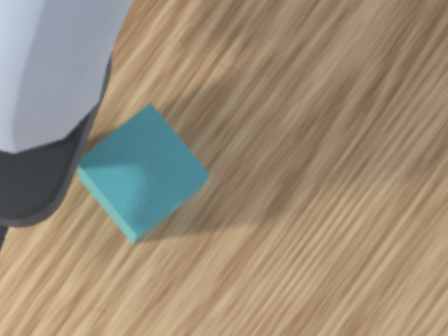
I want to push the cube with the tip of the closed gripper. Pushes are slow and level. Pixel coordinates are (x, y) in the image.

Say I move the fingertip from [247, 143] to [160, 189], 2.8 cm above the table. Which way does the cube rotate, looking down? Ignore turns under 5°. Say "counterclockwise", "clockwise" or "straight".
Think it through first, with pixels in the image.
In the image, it goes mostly left.
The center of mass is at [141, 177].
The push's line passes below the center of mass.
Pushing left, below the center of mass, turns it clockwise.
Answer: clockwise
